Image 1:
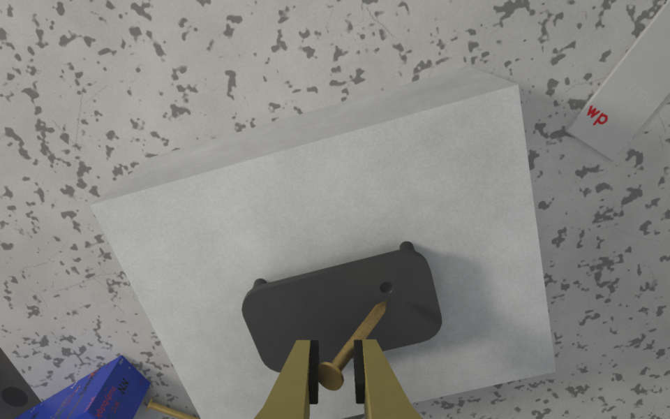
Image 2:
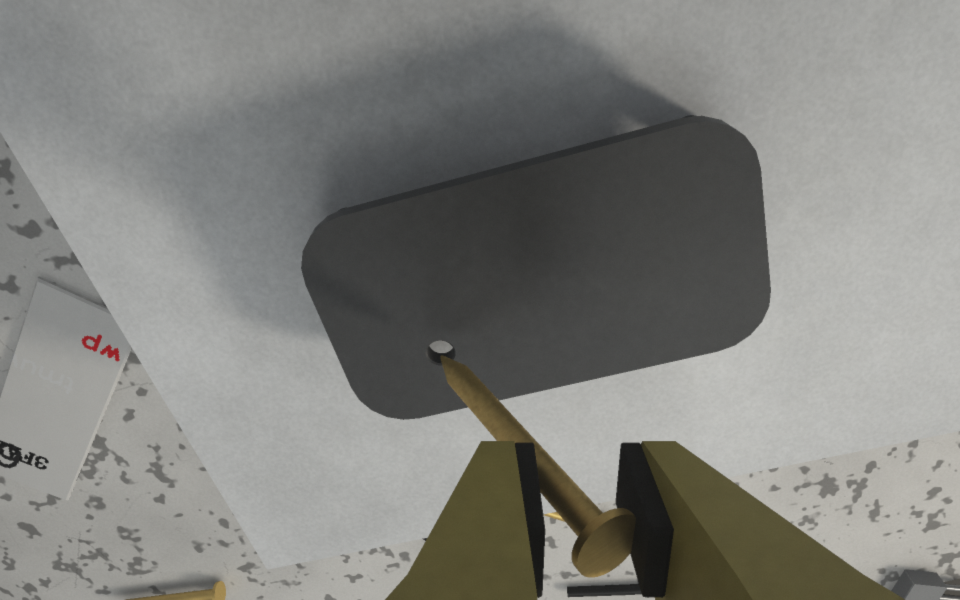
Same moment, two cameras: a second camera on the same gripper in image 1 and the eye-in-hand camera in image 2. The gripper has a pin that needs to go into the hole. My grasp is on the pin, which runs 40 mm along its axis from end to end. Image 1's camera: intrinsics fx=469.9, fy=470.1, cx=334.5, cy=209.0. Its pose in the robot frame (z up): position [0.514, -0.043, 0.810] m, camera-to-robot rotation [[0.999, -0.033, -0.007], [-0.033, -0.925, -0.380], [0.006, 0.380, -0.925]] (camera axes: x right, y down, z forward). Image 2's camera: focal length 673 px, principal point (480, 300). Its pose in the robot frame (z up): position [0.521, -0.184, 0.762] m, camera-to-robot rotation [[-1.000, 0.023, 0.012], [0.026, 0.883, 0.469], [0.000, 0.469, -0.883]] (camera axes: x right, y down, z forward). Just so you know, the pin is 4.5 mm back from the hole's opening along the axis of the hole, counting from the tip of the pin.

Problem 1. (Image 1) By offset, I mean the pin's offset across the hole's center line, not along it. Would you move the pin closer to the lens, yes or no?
Yes
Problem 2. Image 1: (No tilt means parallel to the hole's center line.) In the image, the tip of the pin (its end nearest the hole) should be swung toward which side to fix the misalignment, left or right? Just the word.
left
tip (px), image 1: (386, 301)
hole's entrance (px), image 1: (386, 287)
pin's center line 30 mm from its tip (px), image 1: (345, 354)
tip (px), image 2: (441, 357)
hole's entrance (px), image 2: (440, 352)
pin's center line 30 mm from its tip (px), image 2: (555, 484)
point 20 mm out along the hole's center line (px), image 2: (432, 436)
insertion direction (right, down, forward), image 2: [0.00, -0.47, 0.88]
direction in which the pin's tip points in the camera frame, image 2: [-0.47, -0.42, 0.78]
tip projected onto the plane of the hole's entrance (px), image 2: (443, 340)
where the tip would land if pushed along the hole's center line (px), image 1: (384, 293)
